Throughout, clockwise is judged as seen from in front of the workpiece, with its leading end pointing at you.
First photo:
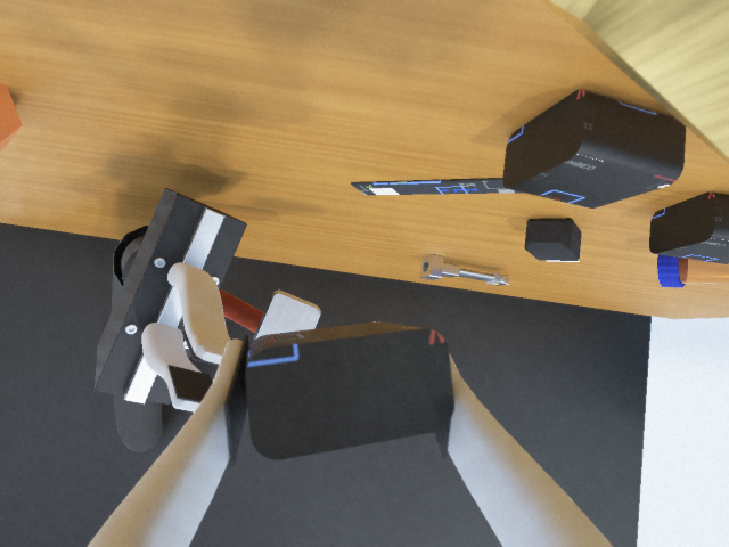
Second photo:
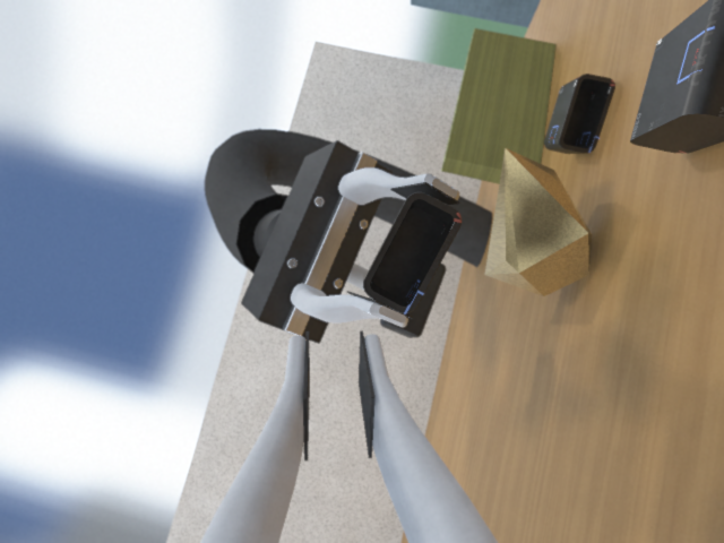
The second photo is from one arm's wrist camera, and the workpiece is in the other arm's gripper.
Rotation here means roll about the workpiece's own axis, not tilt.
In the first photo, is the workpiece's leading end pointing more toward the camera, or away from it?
away
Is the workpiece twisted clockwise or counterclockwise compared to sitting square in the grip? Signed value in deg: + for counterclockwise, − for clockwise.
-5
